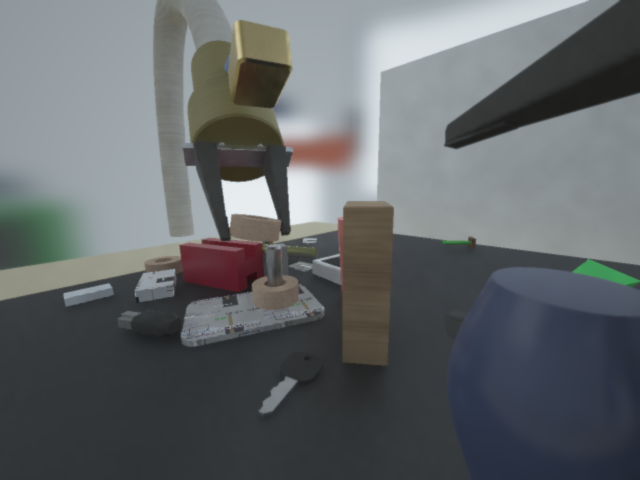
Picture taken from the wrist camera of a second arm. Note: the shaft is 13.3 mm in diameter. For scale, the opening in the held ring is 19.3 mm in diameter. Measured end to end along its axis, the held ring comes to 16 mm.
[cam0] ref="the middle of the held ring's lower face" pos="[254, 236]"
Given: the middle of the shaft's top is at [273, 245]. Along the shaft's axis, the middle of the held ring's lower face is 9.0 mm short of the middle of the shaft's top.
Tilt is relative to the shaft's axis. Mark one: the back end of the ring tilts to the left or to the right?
right

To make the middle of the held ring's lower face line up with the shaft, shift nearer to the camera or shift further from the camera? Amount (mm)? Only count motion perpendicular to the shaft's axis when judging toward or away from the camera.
Unclear from this view: probably between 7.0 mm nearer and 9.0 mm further. I'd look again from closer, or from another side.

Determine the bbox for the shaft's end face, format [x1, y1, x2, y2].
[267, 244, 278, 247]

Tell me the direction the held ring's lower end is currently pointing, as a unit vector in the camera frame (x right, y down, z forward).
[-0.15, 0.98, 0.15]

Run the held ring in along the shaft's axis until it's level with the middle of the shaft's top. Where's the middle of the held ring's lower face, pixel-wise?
[255, 247]
